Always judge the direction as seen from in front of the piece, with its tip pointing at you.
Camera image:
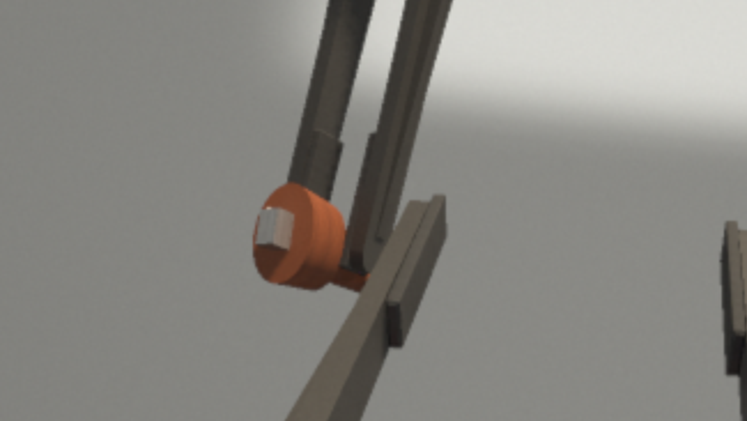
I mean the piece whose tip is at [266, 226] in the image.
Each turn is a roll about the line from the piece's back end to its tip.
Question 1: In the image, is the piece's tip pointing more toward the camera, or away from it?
Toward

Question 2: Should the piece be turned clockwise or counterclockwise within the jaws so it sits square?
Clockwise
